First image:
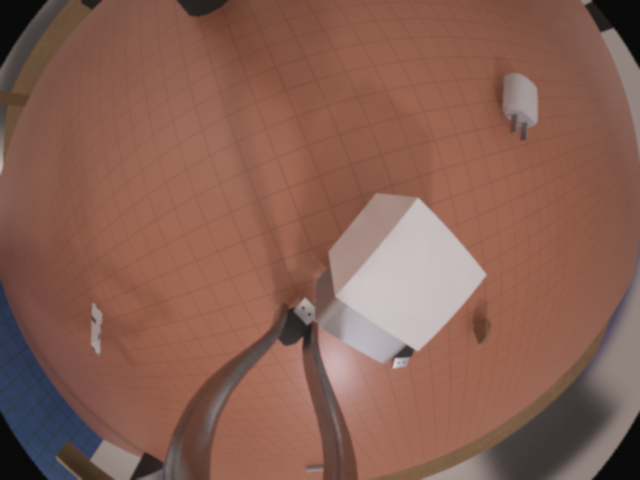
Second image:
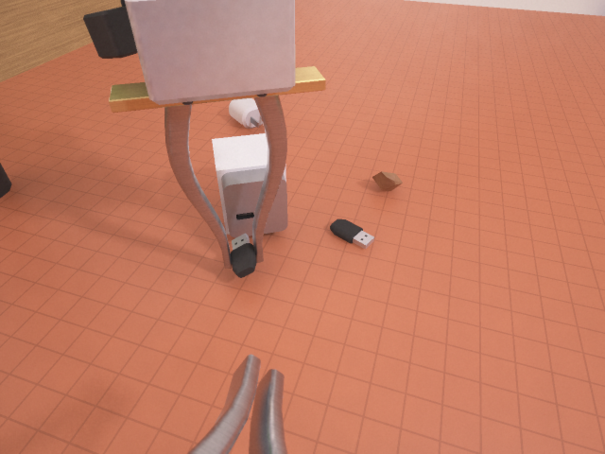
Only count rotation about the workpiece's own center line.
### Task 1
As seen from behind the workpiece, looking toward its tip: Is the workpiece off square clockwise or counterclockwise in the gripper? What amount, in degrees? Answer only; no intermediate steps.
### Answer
26° counterclockwise
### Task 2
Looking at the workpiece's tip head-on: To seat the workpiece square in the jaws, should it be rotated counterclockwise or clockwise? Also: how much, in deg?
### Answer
26° counterclockwise
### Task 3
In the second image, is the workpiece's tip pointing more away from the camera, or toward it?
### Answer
away
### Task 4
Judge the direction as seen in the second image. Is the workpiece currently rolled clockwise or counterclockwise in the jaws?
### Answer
counterclockwise
